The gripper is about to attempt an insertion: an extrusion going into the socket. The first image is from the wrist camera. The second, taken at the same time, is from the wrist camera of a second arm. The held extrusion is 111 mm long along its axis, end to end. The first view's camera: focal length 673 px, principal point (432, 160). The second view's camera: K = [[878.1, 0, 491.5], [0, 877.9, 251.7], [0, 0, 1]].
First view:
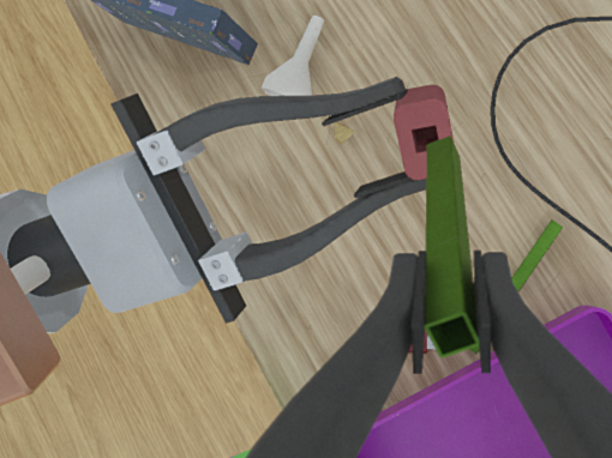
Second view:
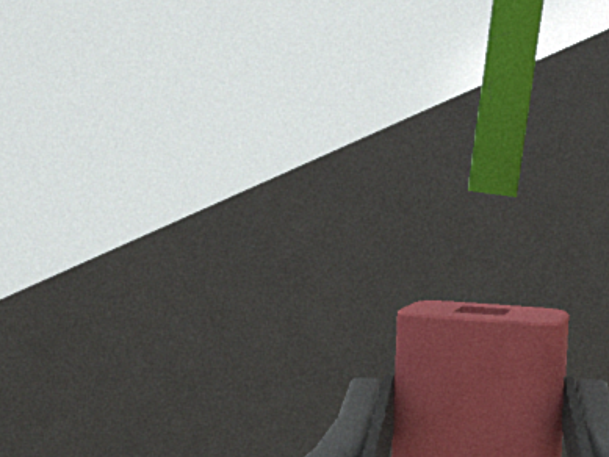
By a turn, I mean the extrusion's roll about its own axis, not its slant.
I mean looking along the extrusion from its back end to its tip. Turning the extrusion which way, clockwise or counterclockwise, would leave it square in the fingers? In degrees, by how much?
22° clockwise
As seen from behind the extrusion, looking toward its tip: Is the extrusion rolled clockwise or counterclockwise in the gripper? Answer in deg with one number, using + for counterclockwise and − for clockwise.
22
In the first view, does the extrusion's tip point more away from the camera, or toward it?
away
